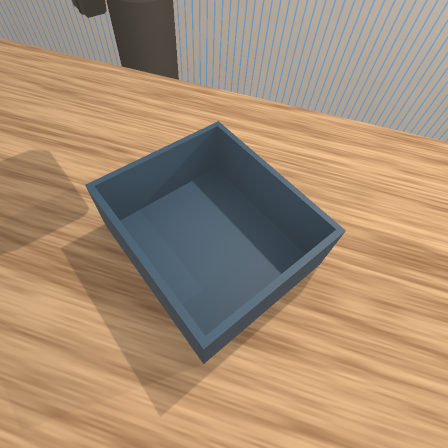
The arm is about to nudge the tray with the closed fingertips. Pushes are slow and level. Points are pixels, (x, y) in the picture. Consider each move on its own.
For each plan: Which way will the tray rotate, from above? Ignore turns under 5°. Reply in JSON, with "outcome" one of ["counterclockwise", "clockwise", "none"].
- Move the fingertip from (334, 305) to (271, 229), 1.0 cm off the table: {"outcome": "counterclockwise"}
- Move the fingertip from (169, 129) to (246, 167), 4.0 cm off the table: {"outcome": "clockwise"}
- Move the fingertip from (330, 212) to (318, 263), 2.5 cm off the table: {"outcome": "clockwise"}
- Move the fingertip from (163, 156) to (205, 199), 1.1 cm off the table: {"outcome": "clockwise"}
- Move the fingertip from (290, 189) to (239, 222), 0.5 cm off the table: {"outcome": "none"}
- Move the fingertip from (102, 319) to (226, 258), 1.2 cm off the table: {"outcome": "counterclockwise"}
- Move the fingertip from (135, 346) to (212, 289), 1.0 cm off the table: {"outcome": "counterclockwise"}
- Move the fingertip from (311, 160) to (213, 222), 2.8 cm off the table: {"outcome": "none"}
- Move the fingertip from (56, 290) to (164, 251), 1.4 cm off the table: {"outcome": "none"}
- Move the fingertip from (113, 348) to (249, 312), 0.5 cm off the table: {"outcome": "counterclockwise"}
